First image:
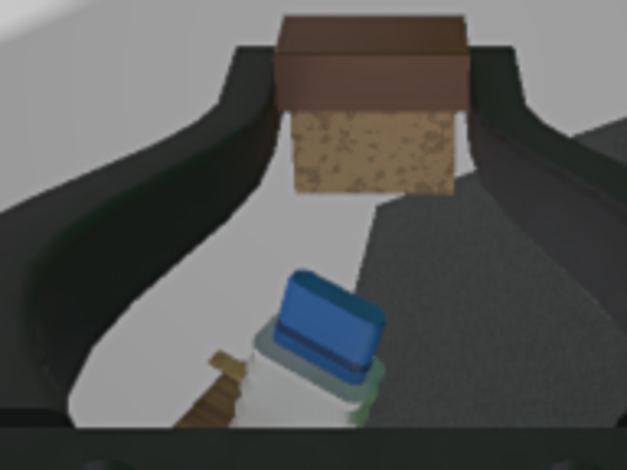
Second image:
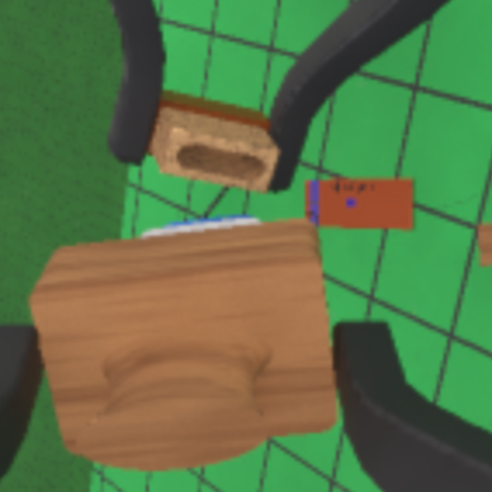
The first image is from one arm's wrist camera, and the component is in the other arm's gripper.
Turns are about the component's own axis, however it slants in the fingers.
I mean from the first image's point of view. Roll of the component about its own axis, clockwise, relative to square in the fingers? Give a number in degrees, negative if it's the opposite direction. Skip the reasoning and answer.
7.7
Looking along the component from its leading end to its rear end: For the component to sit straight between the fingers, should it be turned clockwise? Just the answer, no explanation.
No
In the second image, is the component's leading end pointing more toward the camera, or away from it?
Away
